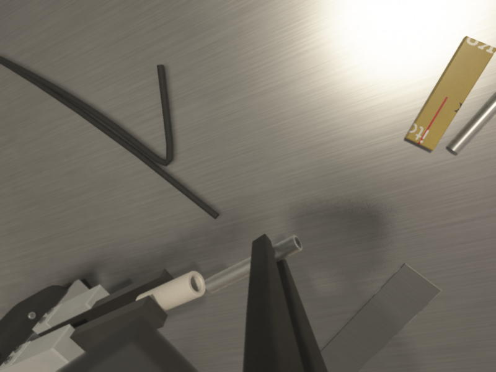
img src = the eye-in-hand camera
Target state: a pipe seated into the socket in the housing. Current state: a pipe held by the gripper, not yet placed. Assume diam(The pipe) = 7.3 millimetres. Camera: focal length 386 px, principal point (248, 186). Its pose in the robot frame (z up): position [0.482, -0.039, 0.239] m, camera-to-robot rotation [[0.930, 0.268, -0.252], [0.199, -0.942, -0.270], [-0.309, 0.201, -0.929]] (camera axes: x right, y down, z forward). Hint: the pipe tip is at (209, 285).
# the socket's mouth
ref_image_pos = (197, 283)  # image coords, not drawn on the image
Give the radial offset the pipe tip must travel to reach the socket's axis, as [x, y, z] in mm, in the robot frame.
[-0.9, 1.8, -7.0]

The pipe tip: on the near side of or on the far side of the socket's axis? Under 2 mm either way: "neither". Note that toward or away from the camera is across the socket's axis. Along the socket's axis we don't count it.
Near side

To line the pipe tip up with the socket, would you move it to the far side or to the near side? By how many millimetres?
6.4 mm to the far side

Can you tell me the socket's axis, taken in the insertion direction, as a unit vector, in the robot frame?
[-0.73, -0.68, -0.08]

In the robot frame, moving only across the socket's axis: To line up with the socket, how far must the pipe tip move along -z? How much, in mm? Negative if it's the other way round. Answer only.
7.0

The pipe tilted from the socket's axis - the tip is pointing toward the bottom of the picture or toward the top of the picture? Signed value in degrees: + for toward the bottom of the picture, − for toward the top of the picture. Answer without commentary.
3

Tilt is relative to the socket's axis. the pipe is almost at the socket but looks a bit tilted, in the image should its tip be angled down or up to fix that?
its tip should be angled up.

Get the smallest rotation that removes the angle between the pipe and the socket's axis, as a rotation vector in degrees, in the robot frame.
[4, -4, -1]

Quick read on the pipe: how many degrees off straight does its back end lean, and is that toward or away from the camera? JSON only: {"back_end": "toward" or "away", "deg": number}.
{"back_end": "away", "deg": 6}

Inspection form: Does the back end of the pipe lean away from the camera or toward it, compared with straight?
The back end leans 6° away from the camera.

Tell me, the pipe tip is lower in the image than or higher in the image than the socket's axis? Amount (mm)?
3.6 mm lower

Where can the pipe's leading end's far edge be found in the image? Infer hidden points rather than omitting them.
(213, 284)

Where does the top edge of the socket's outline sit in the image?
(194, 275)

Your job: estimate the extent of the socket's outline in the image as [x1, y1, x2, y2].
[191, 275, 202, 291]

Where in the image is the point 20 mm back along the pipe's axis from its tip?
(243, 269)

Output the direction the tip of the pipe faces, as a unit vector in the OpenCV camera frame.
[-0.81, 0.47, 0.34]

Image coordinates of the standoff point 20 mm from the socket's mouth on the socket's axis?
(227, 270)

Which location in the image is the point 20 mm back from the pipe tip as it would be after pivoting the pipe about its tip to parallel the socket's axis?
(242, 272)

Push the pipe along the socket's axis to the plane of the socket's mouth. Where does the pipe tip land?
(192, 293)
